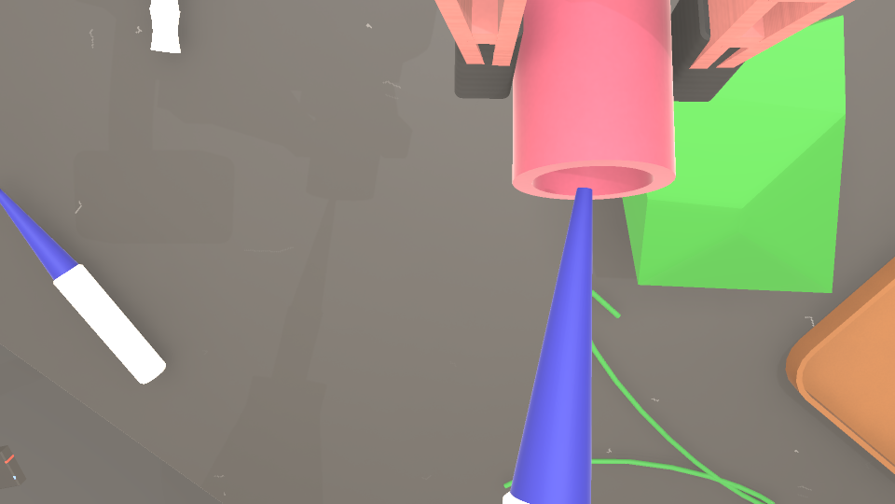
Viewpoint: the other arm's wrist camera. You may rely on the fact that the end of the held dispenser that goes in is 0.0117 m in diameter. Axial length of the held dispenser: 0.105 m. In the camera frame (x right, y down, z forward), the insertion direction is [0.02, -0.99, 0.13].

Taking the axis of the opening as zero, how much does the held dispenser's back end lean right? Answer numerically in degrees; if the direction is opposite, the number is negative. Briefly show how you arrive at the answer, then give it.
Leading end at [584, 189]
30 mm back along its center line: [562, 388]
If it were straight, that would be at [587, 391]
The difference has a component of 24.9 px left
At about 6.98 px/mm, that's 24.9 / 6.98 = 3.6 mm
Its back end leans asin(3.6 / 30) = 7° that way, so its leading end points right
Final answer: -7
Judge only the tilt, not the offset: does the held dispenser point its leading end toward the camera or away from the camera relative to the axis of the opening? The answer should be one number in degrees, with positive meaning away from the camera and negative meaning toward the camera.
-1
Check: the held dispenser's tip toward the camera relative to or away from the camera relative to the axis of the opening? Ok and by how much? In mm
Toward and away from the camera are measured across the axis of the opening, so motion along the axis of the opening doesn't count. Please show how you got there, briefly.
Leading end at [584, 189], opening at [591, 182]
Gap along the axis ≈ 1.6 mm
Pushed straight in, it lands at [584, 178]
Its miss has a component of 3.6 px toward the camera
Scale that way ≈ 1.63 px/mm
Offset = 3.6 / 1.63 = 2.2 mm
Final answer: 2.2 mm toward
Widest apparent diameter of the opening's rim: 122 px
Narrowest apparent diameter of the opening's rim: 29 px
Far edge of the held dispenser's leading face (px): [584, 190]
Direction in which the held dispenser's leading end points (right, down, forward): [0.13, -0.99, 0.09]
